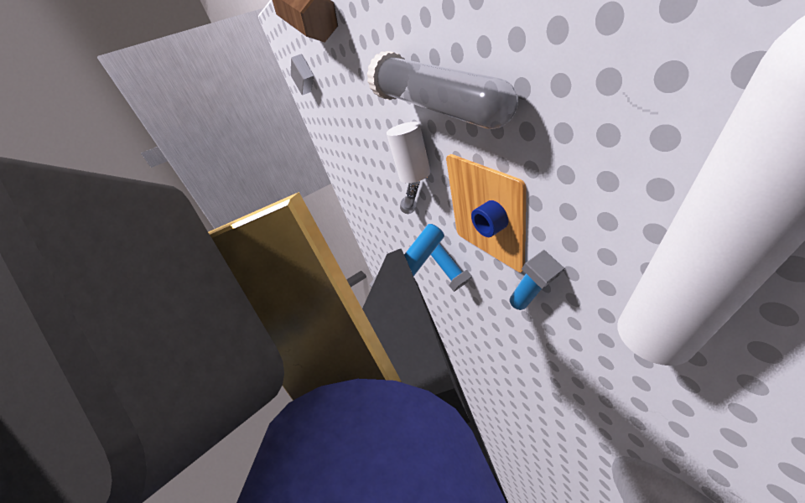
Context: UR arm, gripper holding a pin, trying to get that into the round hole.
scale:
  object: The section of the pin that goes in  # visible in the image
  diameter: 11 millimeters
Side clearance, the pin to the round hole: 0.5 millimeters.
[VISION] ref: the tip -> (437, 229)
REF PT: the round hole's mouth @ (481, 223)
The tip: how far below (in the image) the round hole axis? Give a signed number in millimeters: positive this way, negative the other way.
-10.2
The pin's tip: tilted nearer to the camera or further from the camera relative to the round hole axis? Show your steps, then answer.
If it were straight, the pin would be seen about 65° from end-on
It's seen about 73° from end-on
Its rear end leans 73 - 65 = 8° further from the camera, so its tip points nearer to the camera
Answer: Nearer
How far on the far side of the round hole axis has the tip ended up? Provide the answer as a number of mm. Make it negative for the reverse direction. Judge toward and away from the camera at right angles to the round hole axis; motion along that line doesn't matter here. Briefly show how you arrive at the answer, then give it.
Tip at (437, 229), round hole at (481, 223)
Gap along the axis ≈ 22.9 mm
Pushed straight in, it lands at (469, 209)
Its miss has a component of 3.1 px further from the camera
Scale that way ≈ 0.99 px/mm
Offset = 3.1 / 0.99 = 3.1 mm
Answer: 3.1
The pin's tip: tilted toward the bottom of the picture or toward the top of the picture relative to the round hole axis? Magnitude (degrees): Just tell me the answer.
19 deg up
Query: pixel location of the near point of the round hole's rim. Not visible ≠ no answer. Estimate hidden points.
(487, 220)
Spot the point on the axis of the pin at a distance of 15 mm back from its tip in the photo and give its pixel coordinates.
(419, 251)
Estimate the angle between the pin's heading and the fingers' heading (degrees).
64
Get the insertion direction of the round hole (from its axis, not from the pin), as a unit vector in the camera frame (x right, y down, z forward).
[0.81, -0.50, 0.32]
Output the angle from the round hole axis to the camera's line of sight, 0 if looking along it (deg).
58
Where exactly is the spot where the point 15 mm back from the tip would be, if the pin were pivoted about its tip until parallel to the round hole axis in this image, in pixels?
(414, 243)
